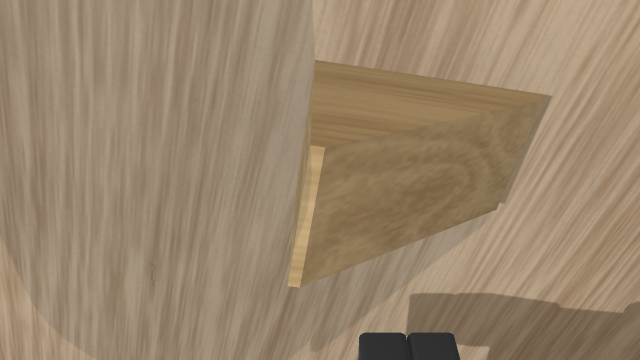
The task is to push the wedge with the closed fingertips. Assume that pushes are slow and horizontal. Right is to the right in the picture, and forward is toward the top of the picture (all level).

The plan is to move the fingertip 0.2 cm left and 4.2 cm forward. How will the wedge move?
It slides, and turns counterclockwise by about 10° (seen from above).
